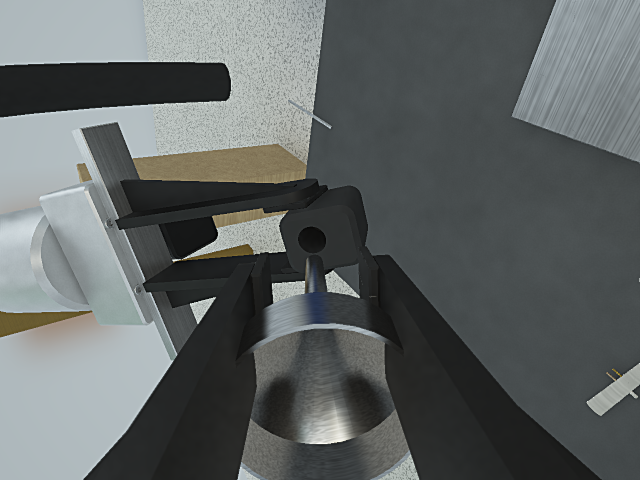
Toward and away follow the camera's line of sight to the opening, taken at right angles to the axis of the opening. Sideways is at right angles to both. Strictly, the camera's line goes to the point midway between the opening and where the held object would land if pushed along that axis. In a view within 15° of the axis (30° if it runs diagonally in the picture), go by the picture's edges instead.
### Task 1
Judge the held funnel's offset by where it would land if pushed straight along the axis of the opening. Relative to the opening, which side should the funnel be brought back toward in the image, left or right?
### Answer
Left

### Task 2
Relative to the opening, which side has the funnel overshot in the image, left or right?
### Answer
Right

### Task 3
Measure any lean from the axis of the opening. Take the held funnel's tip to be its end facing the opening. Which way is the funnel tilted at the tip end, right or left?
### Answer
Left

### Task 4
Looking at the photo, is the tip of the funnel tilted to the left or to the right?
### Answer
To the left.

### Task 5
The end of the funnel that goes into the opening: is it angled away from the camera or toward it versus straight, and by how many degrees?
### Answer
Away from the camera, 6.0°

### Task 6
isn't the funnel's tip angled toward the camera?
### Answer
no

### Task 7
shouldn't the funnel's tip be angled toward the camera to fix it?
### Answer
yes
